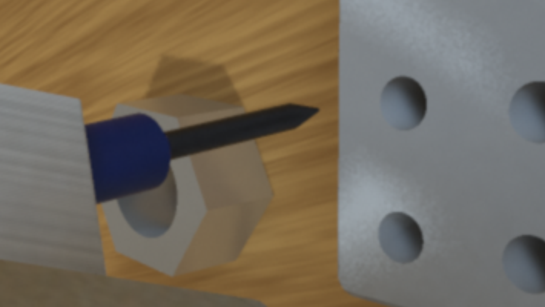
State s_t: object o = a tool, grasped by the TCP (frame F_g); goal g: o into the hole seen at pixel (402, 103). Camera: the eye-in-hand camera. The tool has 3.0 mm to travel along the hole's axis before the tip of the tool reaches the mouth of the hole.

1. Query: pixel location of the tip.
(318, 109)
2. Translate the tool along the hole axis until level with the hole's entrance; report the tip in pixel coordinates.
(336, 106)
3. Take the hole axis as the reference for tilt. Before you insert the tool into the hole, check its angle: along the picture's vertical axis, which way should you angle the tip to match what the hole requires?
Down
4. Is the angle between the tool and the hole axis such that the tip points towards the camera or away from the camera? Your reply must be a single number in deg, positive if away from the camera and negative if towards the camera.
2
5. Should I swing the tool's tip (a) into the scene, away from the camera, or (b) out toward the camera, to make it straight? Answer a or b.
b
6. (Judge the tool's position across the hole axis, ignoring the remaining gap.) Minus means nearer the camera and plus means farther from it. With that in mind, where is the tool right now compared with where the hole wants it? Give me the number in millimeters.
+9.0 mm
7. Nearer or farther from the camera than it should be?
farther
